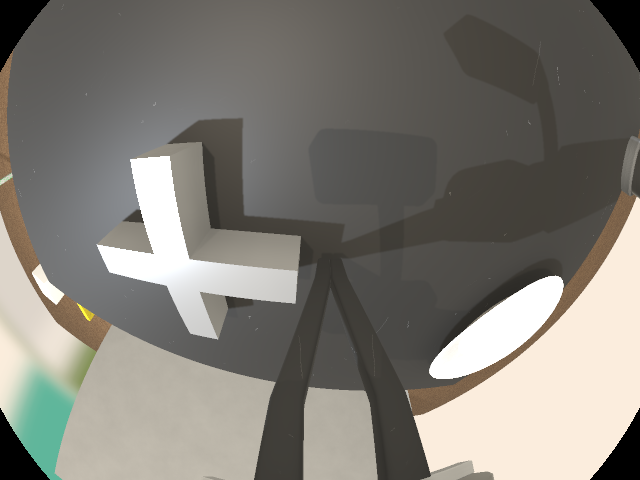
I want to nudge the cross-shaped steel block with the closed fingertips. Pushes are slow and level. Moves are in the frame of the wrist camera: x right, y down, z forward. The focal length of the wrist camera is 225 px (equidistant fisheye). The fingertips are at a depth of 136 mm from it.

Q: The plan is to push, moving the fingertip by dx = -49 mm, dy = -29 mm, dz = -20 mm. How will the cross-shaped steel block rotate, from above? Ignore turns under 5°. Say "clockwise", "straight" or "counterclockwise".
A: counterclockwise
